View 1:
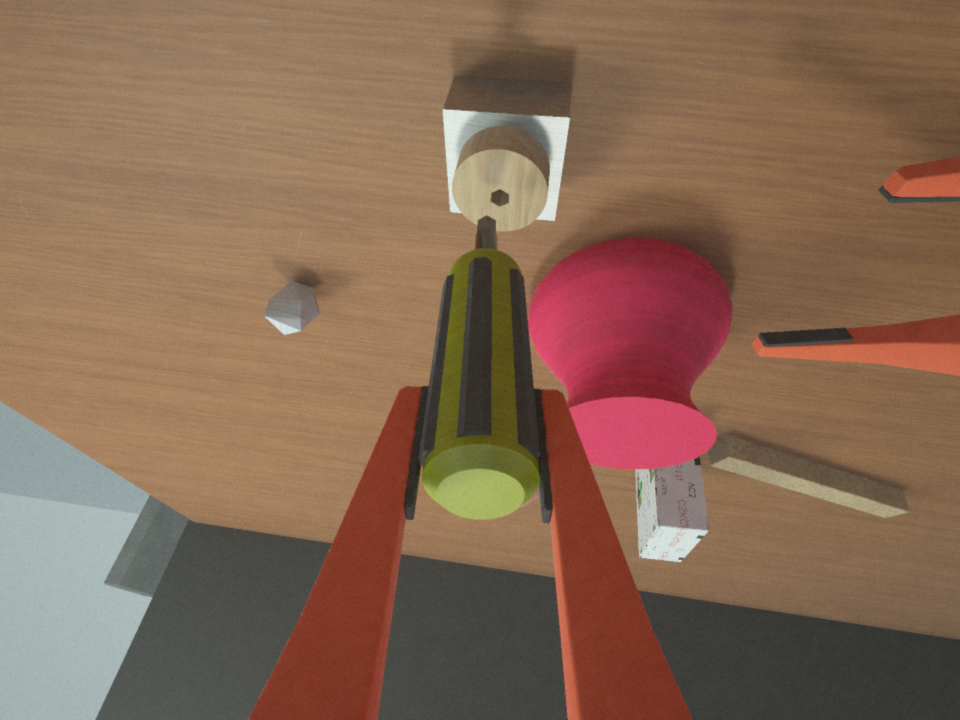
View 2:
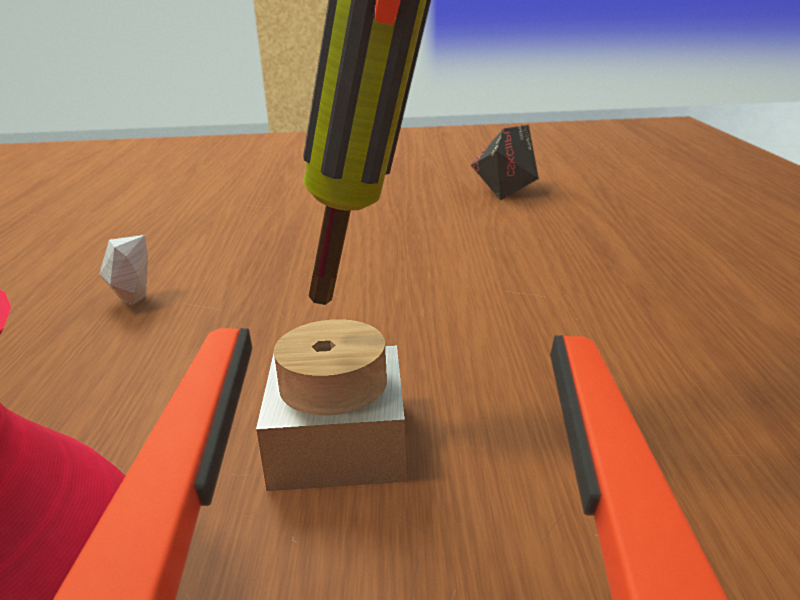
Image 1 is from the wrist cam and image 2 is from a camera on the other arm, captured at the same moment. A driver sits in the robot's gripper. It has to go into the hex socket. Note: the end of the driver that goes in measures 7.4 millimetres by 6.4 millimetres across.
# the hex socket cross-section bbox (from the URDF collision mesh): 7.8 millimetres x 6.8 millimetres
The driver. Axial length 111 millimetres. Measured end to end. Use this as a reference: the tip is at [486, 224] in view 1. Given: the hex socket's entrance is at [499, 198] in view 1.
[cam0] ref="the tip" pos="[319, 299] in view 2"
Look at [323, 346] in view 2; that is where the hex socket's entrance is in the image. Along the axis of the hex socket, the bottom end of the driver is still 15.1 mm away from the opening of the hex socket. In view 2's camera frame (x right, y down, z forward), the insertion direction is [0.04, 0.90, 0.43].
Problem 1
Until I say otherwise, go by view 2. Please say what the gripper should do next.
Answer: Swing the driver's back end 14.2 degrees left and 8.2 degrees away from the camera, pivoting on its tip. Move the driver 2.9 mm toward the camera. Then guide it straight in.
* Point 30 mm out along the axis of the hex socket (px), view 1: [489, 254]
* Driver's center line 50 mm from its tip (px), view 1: [484, 305]
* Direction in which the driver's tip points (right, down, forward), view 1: [0.02, -0.65, 0.76]
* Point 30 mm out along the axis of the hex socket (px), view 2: [314, 258]
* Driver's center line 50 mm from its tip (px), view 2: [350, 148]
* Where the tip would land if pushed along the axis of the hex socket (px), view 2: [324, 341]
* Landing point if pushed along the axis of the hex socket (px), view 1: [491, 197]
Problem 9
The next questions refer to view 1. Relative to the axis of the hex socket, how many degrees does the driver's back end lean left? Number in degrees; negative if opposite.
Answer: -4.5
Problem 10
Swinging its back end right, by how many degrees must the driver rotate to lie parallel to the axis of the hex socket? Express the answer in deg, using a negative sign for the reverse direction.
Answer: -4.5
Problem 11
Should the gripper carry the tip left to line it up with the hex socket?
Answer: No
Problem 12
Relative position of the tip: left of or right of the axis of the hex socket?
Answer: Left
